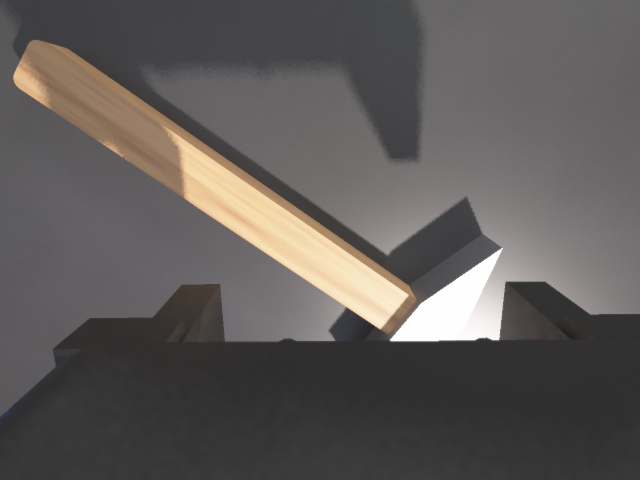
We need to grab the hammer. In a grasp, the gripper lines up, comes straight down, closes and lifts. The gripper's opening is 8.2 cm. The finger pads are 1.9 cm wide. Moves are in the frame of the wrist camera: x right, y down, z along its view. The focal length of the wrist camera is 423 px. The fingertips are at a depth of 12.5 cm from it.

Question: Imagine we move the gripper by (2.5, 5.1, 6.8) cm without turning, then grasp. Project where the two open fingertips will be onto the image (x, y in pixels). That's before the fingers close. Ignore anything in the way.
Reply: (311, 397) and (492, 397)

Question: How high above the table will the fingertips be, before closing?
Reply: 0.8 cm

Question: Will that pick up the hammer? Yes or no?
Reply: No

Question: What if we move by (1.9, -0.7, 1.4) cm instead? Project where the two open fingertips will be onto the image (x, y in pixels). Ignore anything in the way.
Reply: (289, 283) and (540, 280)

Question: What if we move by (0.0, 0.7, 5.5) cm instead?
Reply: (252, 307) and (445, 306)
